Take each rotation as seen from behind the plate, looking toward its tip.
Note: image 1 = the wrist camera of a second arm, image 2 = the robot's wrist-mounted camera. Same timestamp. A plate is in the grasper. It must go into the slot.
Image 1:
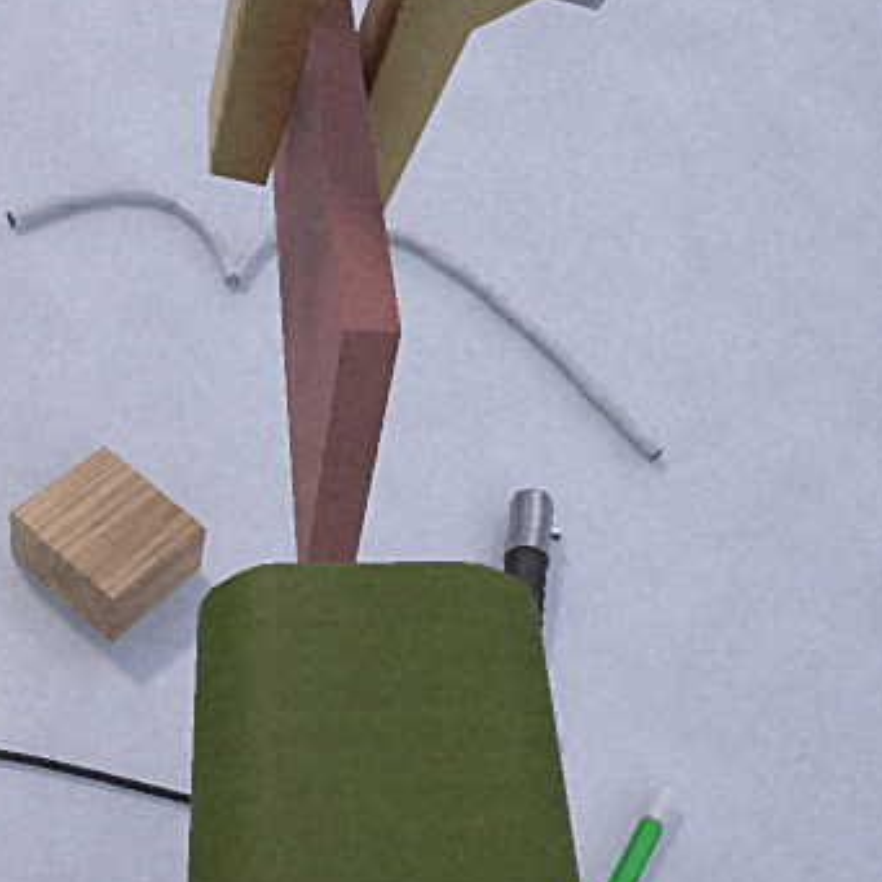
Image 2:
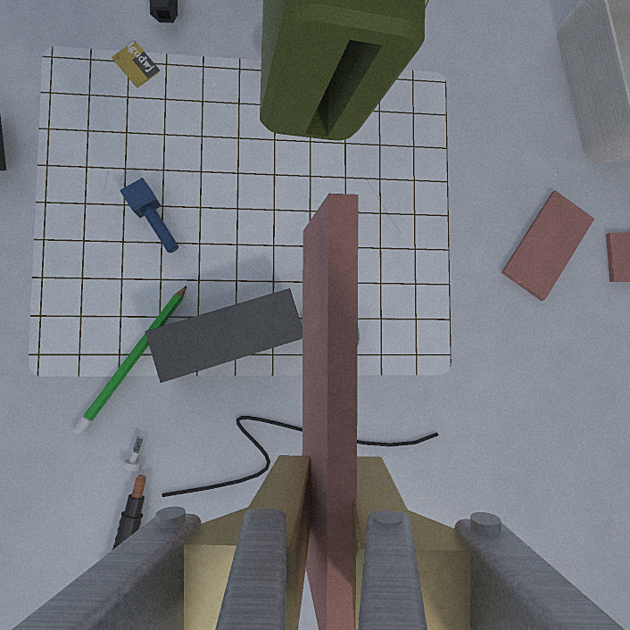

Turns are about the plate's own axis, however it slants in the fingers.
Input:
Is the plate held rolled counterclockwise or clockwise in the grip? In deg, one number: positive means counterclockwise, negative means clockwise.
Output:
-10.3
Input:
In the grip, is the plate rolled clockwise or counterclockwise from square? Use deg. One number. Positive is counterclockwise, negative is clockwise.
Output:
-10.3
